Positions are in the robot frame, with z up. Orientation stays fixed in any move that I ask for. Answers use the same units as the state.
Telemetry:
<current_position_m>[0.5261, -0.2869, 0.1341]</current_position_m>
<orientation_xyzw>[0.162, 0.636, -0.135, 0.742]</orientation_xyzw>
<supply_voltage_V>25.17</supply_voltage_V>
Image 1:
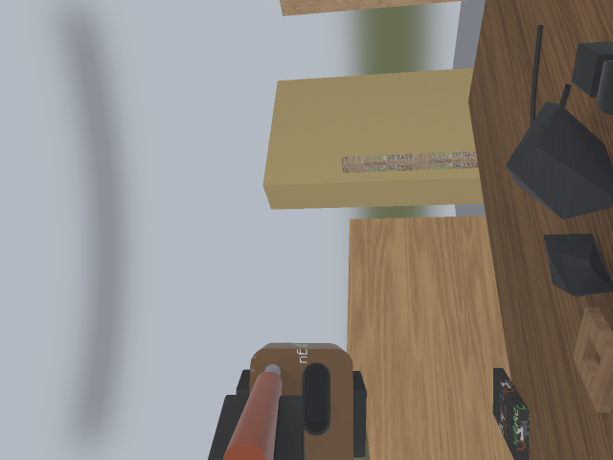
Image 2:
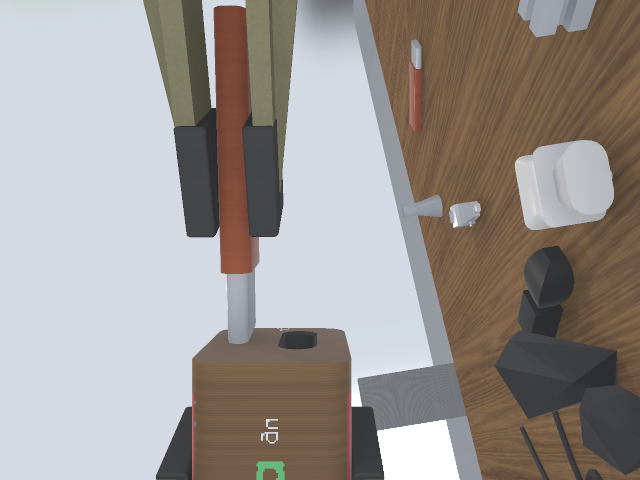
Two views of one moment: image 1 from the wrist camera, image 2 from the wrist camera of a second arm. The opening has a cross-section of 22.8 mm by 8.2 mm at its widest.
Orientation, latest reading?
[0.162, 0.636, -0.135, 0.742]
